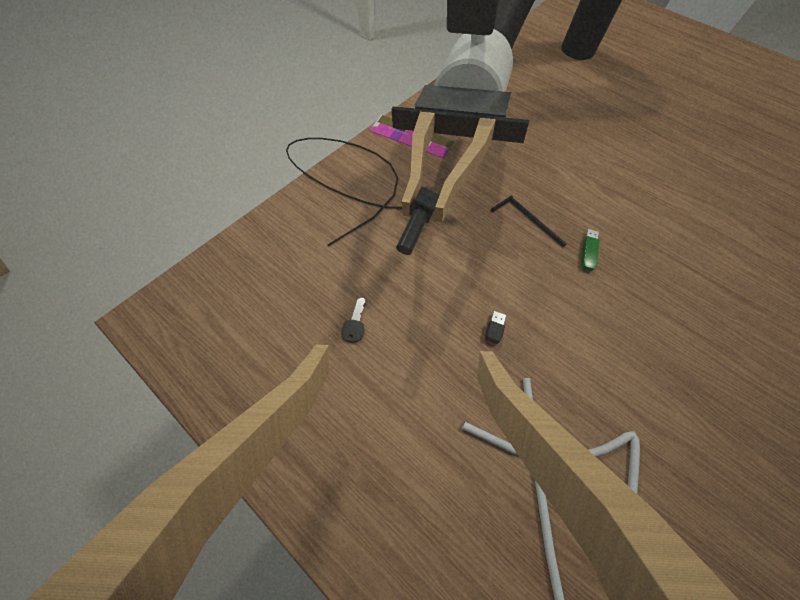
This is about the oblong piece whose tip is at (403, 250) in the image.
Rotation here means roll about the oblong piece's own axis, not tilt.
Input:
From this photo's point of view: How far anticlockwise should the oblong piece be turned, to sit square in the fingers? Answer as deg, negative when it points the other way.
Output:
18
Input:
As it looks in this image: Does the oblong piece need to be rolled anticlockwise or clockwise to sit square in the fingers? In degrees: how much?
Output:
18 degrees anticlockwise
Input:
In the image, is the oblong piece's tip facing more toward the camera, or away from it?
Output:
toward
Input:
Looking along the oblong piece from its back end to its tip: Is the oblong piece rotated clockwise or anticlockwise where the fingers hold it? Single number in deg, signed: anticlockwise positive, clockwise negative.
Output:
18
